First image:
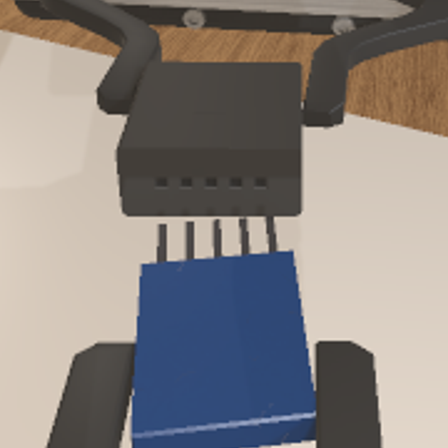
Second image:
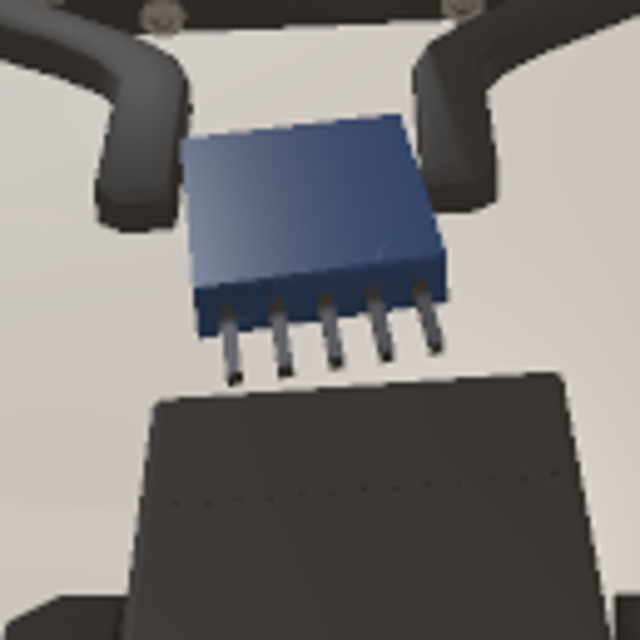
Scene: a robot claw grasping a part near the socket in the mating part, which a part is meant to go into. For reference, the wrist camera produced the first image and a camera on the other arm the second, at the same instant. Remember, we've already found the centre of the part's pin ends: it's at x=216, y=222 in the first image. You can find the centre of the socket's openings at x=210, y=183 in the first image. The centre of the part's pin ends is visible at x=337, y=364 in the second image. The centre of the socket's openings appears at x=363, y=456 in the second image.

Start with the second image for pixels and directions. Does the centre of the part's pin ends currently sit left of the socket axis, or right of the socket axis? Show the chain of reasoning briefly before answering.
Tip at x=337, y=364, socket at x=363, y=456
Gap along the axis ≈ 8.6 mm
Pushed straight in, it lands at x=338, y=454
Its miss has a component of 25.9 px left
Scale that way ≈ 15.65 px/mm
Offset = 25.9 / 15.65 = 1.7 mm
Answer: left

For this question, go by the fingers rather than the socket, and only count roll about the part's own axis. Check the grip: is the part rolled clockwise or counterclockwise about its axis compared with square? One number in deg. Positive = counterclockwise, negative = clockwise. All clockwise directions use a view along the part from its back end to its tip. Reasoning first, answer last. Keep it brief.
Across its tip, its midline runs from x=226, y=380 to x=444, y=348
Square in the fingers, that would run from x=226, y=380 to x=444, y=348
So it's rolled about 0°
Answer: 0

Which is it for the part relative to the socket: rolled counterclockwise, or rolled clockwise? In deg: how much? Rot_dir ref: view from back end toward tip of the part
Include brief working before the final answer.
Across its tip, its midline runs from x=226, y=380 to x=444, y=348
Matched to the socket, that would run from x=226, y=380 to x=444, y=348
So it's rolled about 0°
Answer: 0°

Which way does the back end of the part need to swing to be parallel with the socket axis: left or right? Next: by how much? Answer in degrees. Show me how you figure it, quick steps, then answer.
Tip at x=337, y=364
30 mm back along its center line: x=293, y=149
If it were straight, that would be at x=335, y=127
The difference has a component of 42.8 px left
At about 11.87 px/mm, that's 42.8 / 11.87 = 3.6 mm
Its back end leans asin(3.6 / 30) = 7° that way, so its tip points right
Answer: right, 7°

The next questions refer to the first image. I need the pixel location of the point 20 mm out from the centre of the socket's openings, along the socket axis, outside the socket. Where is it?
x=193, y=288

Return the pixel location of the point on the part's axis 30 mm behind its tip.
x=225, y=435

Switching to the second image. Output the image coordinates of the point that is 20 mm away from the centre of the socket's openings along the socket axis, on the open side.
x=358, y=264

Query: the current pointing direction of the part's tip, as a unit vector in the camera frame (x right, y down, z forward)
[0.24, 0.39, -0.89]

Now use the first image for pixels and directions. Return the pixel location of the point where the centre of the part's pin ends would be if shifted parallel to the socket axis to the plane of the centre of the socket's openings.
x=222, y=181

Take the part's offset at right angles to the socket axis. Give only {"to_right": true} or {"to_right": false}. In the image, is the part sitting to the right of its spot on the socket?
{"to_right": true}
